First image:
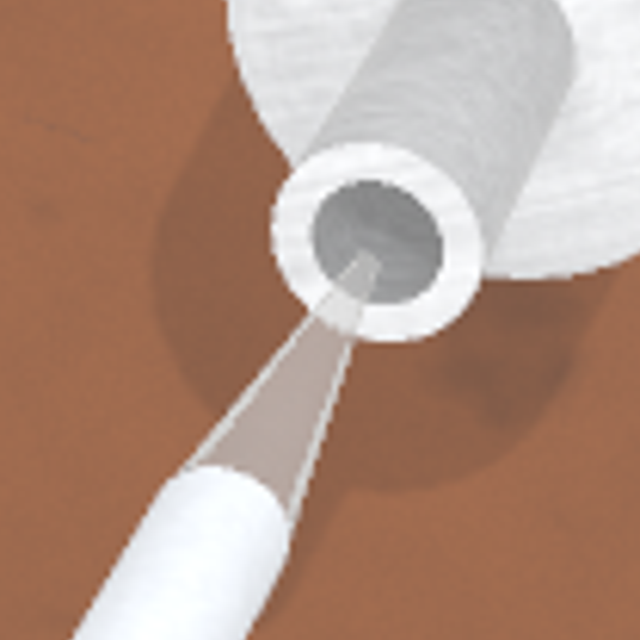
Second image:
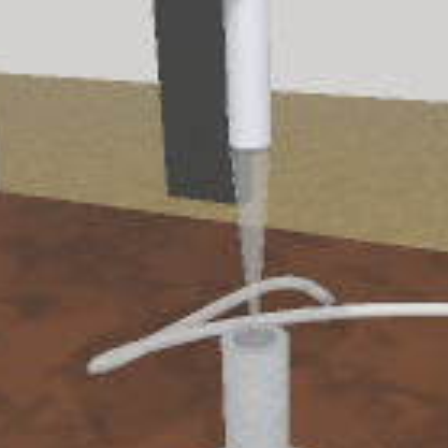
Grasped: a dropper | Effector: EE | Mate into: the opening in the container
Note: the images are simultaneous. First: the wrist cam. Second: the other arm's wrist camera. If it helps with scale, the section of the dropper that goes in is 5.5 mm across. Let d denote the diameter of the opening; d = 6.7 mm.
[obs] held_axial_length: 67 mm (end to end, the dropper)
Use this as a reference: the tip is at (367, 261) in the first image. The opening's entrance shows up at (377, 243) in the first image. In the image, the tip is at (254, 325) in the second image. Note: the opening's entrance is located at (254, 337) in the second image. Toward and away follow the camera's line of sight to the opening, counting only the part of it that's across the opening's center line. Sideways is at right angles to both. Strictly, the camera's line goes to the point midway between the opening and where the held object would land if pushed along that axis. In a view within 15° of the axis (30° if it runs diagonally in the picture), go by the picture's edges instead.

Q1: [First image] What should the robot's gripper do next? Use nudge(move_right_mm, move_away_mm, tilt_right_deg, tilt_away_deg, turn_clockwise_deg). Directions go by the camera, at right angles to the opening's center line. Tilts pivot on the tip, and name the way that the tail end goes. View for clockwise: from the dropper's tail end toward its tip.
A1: nudge(0.0, 0.0, 0, 0, 0)
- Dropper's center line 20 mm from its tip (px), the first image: (271, 436)
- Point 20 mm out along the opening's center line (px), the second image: (251, 219)
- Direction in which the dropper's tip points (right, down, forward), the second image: [0.01, 0.90, 0.43]
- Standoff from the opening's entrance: 2.3 mm
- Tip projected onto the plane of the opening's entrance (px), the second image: (254, 337)
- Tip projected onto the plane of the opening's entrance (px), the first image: (377, 243)
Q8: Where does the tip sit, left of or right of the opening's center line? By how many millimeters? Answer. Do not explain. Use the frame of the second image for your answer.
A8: 0.0 mm
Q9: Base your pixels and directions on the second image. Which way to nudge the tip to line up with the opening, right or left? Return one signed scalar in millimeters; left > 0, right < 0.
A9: 0.0
